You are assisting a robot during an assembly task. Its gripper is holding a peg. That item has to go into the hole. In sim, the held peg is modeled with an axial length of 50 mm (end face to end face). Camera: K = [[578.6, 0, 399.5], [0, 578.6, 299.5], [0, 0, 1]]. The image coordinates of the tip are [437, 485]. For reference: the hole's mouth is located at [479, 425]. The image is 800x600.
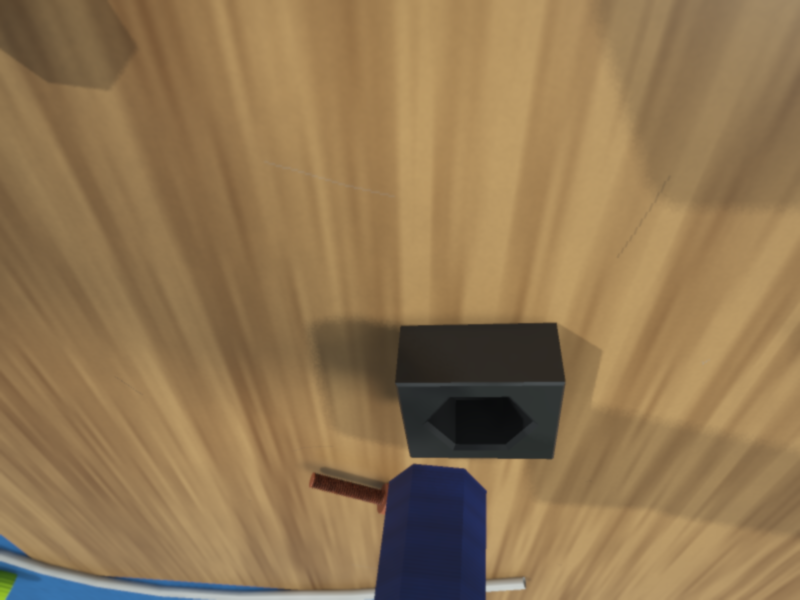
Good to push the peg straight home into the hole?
Not yet. Tilt the peg's back end 2.2 deg right, pivoting on its tip. Turn it 5.5 deg counterclockwise, as seen from its back end. Move the peg 7.2 mm right. Then slide it straight in.

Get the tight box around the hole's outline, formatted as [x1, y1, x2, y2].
[430, 399, 530, 448]

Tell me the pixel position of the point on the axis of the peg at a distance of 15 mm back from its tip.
[430, 581]

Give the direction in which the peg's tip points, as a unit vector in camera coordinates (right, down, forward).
[0.11, -0.73, 0.68]

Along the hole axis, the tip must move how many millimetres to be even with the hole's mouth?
11.8 mm

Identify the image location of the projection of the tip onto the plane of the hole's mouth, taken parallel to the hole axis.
[439, 423]
